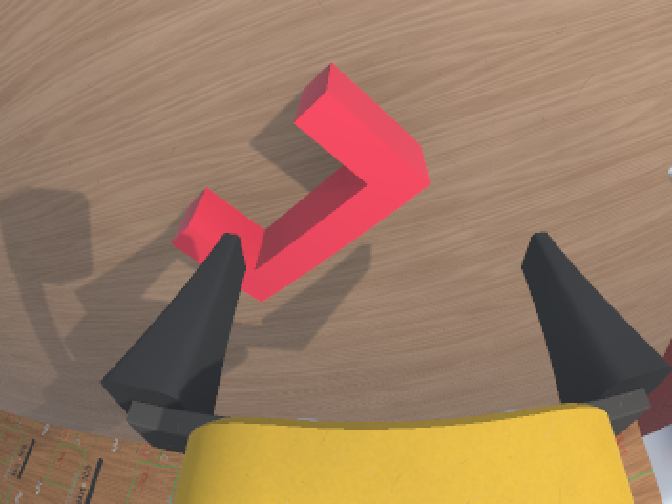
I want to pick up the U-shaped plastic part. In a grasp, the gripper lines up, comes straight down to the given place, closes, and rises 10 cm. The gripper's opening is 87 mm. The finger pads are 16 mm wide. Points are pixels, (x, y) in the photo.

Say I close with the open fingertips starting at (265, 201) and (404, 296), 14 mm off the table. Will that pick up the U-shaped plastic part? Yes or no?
Yes
